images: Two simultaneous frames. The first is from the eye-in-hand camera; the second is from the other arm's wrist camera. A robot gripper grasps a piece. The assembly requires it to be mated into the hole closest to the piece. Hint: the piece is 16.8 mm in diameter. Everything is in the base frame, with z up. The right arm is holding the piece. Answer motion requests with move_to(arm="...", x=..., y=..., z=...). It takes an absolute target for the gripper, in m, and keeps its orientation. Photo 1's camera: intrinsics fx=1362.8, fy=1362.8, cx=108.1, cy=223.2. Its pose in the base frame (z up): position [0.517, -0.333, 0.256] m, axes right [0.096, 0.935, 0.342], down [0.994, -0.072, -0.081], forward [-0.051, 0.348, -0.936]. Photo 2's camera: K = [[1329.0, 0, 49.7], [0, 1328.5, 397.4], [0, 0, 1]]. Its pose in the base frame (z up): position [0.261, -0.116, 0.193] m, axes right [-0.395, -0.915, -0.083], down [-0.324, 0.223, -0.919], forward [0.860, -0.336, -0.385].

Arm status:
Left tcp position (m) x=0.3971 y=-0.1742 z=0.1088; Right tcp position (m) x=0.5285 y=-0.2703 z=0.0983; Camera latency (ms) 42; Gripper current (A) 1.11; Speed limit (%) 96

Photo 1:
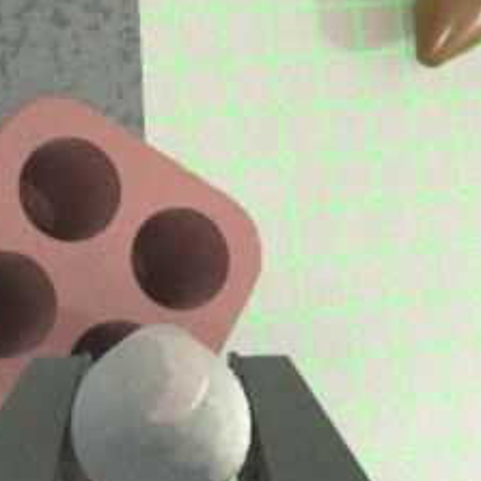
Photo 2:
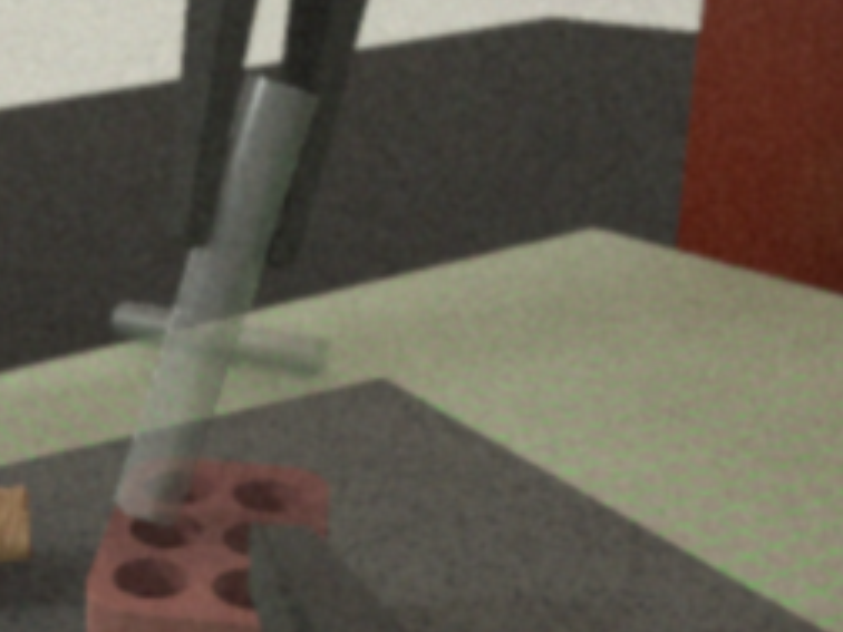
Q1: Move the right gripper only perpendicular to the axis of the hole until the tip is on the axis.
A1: move_to(arm="right", x=0.5279, y=-0.2760, z=0.0980)
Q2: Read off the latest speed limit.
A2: 96%
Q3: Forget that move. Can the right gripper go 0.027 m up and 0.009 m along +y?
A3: move_to(arm="right", x=0.5285, y=-0.2613, z=0.1253)
